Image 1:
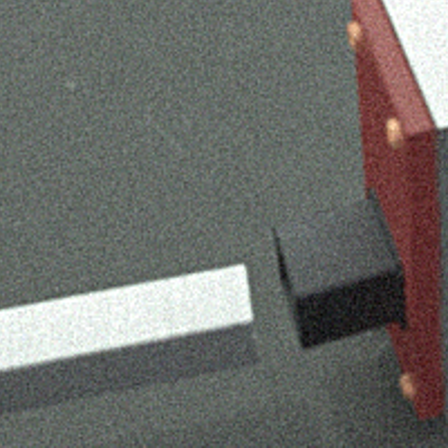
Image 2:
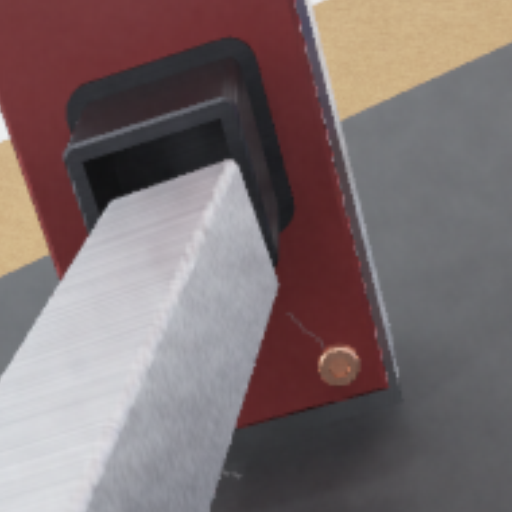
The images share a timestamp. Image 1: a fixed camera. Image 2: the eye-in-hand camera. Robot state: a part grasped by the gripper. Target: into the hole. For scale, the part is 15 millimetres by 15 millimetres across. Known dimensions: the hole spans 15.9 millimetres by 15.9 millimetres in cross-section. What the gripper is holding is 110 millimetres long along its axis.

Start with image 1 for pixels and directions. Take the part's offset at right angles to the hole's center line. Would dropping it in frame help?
No
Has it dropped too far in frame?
Yes
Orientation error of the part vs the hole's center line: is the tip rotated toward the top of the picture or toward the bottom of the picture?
down
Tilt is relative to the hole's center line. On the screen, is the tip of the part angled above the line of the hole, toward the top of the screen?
No
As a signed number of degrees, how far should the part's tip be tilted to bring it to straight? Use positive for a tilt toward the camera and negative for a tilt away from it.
-4°
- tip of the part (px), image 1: [251, 314]
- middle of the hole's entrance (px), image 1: [287, 287]
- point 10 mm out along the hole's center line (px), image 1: [239, 301]
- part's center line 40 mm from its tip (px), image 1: [50, 353]
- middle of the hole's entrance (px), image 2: [171, 210]
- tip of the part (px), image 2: [193, 247]
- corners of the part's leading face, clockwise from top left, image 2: [104, 203], [235, 157], [281, 291], [154, 331]
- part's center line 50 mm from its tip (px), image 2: [102, 448]
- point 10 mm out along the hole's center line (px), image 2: [166, 237]
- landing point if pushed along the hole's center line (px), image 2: [196, 225]
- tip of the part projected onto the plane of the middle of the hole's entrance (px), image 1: [290, 302]
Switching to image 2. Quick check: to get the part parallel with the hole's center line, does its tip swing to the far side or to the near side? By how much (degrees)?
far side, 3°
